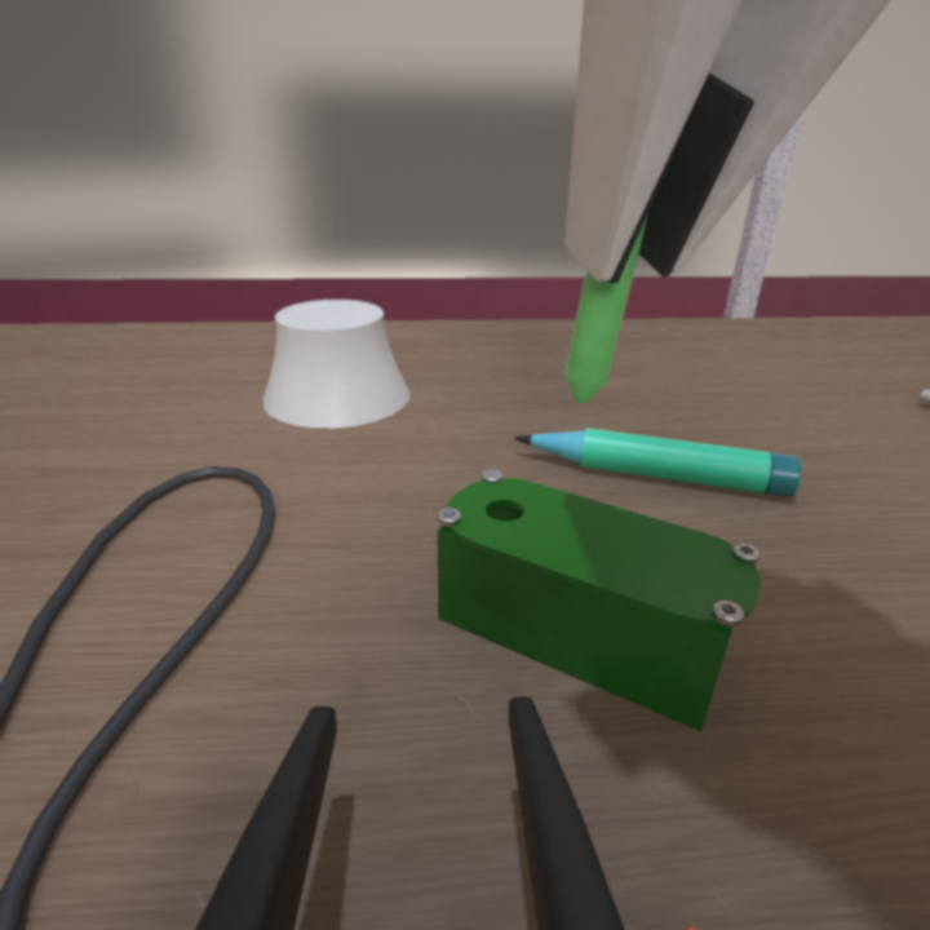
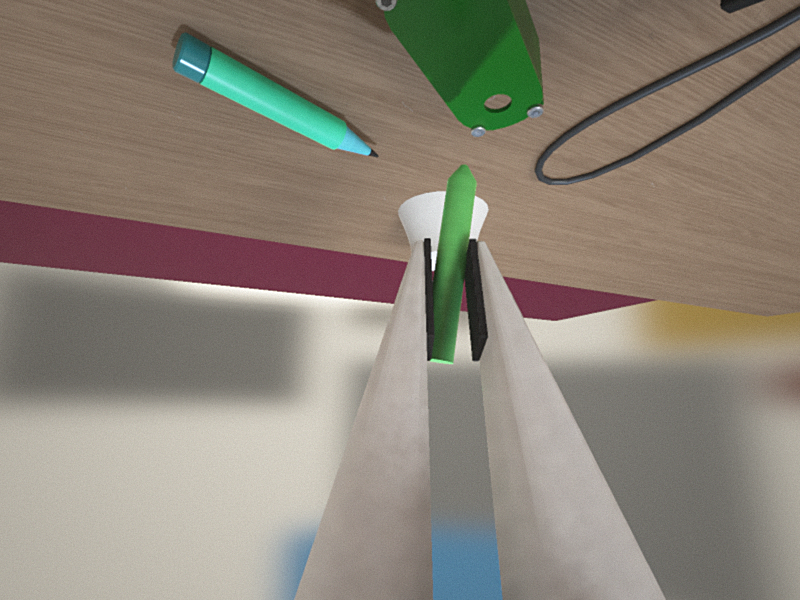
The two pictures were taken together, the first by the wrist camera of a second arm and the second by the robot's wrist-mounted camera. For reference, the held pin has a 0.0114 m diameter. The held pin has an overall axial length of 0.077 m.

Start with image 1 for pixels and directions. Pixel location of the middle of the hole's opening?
(504, 510)
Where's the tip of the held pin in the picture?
(580, 401)
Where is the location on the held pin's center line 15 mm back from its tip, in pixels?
(592, 347)
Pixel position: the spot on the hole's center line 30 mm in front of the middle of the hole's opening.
(509, 419)
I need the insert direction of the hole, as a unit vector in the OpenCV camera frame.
[-0.01, 0.87, 0.50]
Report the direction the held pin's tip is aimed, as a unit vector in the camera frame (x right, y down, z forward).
[-0.14, 0.89, 0.43]
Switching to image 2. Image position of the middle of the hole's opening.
(497, 104)
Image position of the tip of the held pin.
(464, 166)
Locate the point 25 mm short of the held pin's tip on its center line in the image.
(455, 225)
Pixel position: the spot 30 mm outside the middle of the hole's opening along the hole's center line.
(500, 166)
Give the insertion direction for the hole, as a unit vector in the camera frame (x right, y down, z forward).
[0.01, -0.97, 0.22]
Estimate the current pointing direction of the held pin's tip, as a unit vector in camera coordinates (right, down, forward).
[0.16, -0.96, 0.21]
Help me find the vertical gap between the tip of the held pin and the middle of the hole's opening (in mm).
35.5 mm
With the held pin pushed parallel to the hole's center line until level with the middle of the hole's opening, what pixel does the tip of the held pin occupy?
(462, 89)
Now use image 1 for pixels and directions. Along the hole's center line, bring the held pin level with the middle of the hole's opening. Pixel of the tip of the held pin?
(567, 510)
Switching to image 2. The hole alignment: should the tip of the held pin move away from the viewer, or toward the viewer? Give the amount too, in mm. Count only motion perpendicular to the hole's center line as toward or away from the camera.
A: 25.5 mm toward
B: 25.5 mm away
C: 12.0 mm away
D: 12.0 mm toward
C
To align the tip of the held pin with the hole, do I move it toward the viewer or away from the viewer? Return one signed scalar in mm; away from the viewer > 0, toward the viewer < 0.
12.0
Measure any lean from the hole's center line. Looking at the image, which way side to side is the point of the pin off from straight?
Right
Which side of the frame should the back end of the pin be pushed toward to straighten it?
Right
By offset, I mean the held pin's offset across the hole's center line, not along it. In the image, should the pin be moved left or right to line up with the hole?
Right
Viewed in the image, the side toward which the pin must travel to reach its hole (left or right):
Right
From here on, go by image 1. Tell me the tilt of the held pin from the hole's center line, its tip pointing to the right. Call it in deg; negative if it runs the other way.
-6.4
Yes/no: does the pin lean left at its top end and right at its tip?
no
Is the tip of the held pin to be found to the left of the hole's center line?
No
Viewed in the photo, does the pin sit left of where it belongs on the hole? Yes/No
No
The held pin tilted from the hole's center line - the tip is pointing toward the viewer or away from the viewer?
Toward
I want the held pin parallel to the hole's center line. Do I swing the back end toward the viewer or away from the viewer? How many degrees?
Toward, 5.3°
